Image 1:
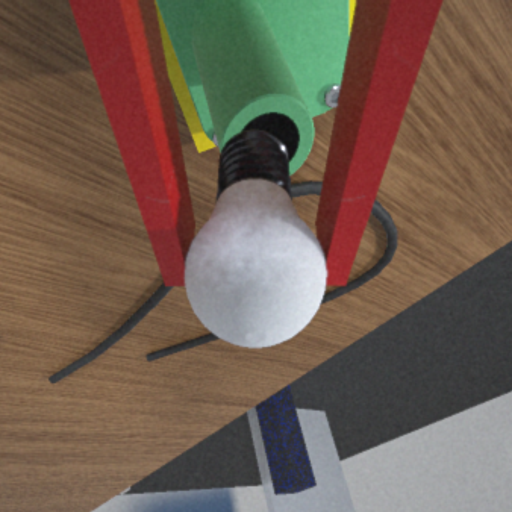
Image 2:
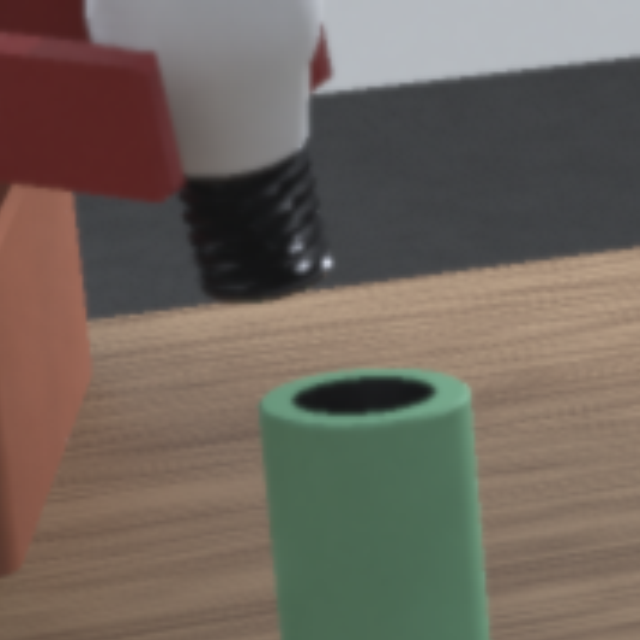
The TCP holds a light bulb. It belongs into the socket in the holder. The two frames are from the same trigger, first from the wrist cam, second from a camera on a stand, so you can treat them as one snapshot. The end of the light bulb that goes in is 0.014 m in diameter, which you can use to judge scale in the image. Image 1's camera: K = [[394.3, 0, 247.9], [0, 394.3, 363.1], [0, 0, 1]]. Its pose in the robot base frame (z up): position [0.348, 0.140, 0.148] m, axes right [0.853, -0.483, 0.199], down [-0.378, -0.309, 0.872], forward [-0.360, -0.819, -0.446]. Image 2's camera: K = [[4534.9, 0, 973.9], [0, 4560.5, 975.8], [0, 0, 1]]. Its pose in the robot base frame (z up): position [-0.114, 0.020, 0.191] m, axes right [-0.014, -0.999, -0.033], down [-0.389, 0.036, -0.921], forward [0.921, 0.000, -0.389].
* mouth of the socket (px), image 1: (267, 145)
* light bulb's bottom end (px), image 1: (253, 162)
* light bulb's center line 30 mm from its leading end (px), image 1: (255, 284)
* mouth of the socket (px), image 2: (364, 395)
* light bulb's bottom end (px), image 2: (266, 276)
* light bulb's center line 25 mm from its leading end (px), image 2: (212, 41)
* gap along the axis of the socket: 13.2 mm
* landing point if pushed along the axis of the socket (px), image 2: (278, 404)
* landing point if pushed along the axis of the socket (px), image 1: (240, 121)
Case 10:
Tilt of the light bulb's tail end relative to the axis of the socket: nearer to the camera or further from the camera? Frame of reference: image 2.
nearer
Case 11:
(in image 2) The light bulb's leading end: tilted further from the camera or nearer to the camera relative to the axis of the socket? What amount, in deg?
further, 9°
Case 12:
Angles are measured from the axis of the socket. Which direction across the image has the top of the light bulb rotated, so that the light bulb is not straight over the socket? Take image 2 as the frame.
Left
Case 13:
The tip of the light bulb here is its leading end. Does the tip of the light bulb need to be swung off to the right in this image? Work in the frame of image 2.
No.
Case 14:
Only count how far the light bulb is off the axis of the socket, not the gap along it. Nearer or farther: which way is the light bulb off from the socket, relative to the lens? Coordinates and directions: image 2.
Nearer
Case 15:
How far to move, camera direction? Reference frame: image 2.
1.1 mm away from the camera.
